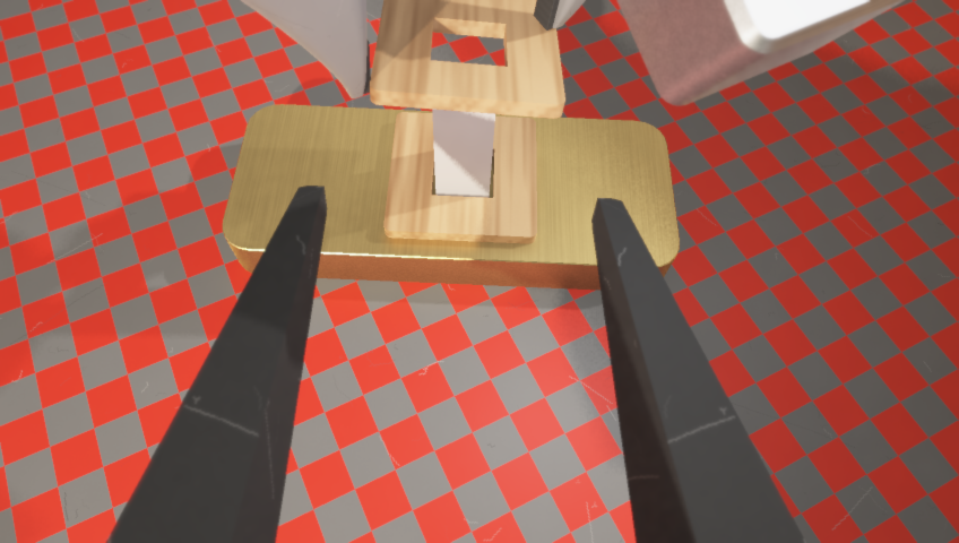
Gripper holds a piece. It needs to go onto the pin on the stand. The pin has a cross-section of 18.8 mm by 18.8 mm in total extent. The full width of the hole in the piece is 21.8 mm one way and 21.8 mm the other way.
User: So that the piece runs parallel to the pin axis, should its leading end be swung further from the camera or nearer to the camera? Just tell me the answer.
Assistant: Further
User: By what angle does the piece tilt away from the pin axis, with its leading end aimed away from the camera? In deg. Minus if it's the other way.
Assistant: -10
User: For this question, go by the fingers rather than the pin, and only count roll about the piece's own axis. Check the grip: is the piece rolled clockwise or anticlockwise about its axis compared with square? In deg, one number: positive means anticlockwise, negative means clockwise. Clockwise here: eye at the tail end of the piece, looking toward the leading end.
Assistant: -32
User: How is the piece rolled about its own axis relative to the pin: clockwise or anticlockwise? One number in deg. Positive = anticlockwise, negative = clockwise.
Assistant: +1
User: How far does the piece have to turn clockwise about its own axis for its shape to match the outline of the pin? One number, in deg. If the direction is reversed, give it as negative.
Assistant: +1
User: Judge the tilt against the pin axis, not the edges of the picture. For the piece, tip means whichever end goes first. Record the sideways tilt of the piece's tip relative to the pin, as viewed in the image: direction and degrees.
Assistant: Left, 4°
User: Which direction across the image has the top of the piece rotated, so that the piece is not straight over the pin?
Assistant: Right
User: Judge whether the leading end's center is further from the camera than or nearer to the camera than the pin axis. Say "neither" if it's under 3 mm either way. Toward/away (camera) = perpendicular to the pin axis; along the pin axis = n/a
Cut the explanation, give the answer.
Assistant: Further
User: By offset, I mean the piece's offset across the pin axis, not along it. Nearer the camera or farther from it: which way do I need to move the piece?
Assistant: Nearer the camera.
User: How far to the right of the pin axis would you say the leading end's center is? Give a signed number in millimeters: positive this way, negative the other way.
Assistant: +1
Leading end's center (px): [468, 56]
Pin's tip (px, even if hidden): [465, 82]
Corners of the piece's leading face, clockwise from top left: [386, 1], [550, 15], [562, 119], [369, 104]
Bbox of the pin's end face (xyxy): [439, 63, 490, 102]
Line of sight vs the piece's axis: 57°
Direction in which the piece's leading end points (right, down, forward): [-0.10, 0.62, 0.78]
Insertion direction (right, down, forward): [-0.03, 0.47, 0.88]
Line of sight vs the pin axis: 44°
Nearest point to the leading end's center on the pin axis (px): [465, 66]
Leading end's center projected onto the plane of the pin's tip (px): [467, 71]
